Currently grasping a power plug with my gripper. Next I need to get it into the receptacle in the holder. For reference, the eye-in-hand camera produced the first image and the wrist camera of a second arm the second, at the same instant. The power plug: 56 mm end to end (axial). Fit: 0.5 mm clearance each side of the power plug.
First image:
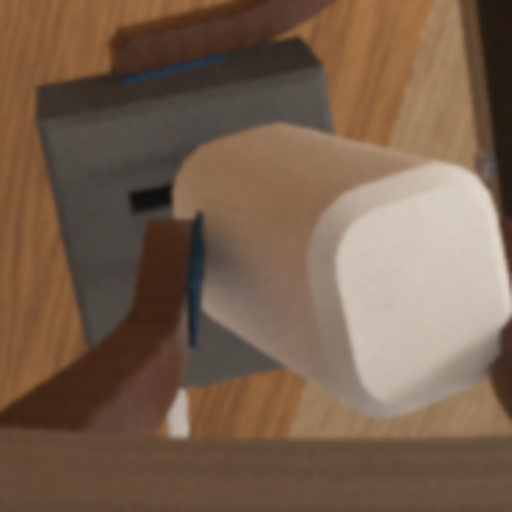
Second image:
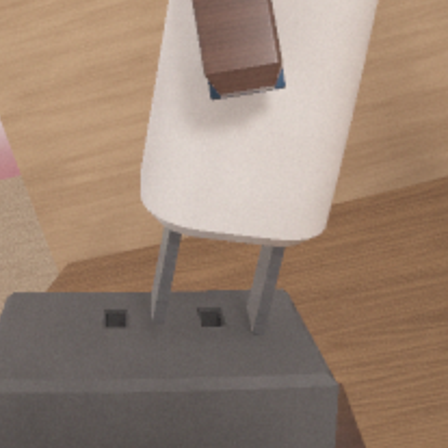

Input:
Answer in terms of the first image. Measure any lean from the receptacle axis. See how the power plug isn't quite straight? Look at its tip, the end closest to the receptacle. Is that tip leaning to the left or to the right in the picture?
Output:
Left

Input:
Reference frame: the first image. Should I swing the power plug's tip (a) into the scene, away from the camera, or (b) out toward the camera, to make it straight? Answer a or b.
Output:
b

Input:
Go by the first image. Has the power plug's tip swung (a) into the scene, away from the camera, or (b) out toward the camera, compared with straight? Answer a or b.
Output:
a

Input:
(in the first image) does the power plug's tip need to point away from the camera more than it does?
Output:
no

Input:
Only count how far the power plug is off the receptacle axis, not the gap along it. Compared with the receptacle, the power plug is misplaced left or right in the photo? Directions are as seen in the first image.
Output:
Right

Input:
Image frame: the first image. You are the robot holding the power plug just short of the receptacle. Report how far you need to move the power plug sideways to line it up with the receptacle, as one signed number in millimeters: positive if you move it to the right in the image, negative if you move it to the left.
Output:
-6.4 mm

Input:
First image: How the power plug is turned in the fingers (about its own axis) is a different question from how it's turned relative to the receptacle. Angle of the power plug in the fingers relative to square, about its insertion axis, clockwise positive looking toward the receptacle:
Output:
-13°

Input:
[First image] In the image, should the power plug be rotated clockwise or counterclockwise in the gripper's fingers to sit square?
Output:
clockwise

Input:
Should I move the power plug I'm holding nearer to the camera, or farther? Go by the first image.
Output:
I should move it farther.

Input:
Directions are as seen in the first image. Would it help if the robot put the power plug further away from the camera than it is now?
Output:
Yes

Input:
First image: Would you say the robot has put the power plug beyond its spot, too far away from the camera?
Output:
No
